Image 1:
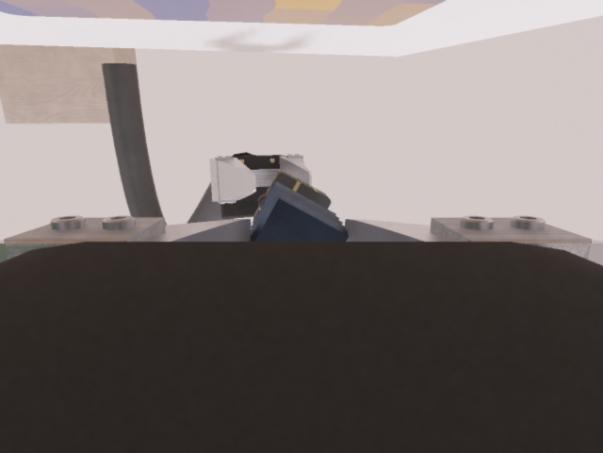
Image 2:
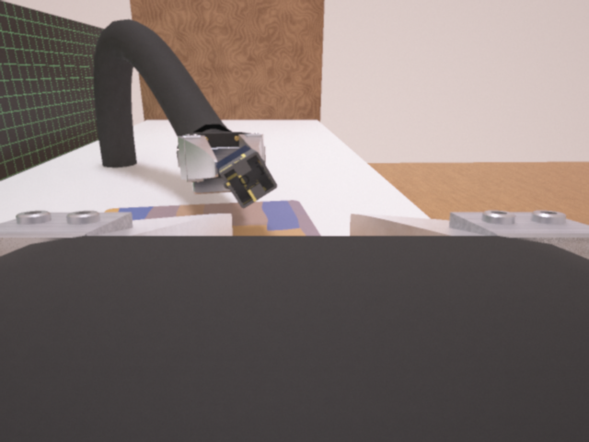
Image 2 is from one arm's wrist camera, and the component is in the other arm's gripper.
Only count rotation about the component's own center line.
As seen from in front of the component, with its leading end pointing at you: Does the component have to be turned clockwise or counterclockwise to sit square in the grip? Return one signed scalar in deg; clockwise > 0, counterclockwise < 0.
+29

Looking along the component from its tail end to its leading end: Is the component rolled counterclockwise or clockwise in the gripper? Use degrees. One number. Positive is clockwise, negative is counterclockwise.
+29

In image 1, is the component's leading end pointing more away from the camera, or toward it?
Away

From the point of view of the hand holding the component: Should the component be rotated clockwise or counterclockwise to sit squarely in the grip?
Counterclockwise

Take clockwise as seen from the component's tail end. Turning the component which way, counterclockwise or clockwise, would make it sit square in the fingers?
Counterclockwise
